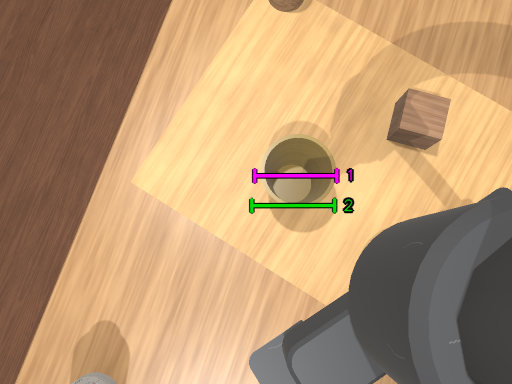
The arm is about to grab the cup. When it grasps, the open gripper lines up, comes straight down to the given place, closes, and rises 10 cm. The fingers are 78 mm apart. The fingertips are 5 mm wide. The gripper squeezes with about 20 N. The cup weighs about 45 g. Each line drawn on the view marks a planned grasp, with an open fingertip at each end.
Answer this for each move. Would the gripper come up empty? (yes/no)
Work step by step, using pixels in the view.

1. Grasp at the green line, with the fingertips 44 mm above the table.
Open fingertips: [251, 205] and [334, 205]
Way in: clear.
The fingers overlap it by 28 mm from their tips.
They meet a corner or a slope.
That's too steep for friction to hold.
Answer: yes
